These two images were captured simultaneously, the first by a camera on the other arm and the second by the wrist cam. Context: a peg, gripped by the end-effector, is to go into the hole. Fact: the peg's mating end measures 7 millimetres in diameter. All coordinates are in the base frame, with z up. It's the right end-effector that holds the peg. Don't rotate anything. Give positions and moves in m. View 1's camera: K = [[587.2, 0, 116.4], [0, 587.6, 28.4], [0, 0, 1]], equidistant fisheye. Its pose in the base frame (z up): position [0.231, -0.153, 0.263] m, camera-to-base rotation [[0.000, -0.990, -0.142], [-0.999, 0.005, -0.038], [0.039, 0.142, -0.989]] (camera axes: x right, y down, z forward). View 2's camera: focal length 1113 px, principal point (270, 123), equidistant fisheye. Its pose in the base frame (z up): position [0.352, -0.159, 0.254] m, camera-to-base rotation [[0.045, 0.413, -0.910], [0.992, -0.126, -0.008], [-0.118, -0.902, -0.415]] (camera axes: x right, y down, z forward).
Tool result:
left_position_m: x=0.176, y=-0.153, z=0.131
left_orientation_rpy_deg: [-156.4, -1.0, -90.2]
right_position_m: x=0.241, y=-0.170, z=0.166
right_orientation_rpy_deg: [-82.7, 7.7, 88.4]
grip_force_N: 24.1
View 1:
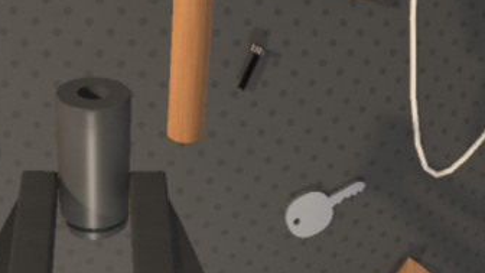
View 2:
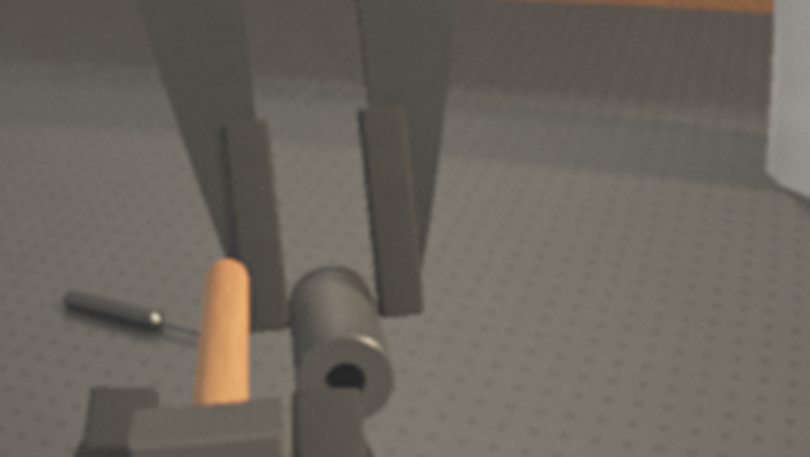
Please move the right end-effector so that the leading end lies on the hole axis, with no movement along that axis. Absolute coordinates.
x=0.246, y=-0.152, z=0.144
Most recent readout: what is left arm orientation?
[-156.4, -1.0, -90.2]
